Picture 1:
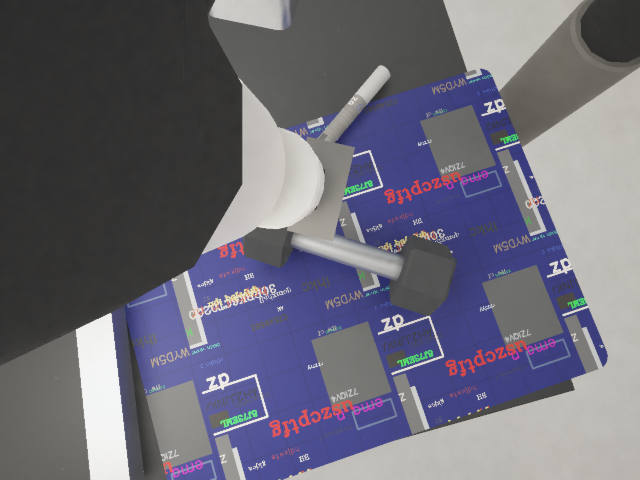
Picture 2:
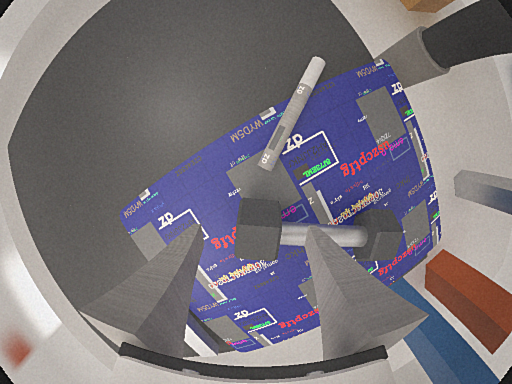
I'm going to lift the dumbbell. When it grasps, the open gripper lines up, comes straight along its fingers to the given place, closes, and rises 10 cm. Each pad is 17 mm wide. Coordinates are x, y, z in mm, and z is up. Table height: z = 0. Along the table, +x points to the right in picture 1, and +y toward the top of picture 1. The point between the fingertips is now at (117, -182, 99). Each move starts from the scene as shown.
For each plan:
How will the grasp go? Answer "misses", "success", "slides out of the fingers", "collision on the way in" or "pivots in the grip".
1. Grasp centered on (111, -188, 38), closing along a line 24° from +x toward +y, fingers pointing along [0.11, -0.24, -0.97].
slides out of the fingers
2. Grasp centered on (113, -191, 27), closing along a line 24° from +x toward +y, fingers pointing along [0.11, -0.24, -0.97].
slides out of the fingers
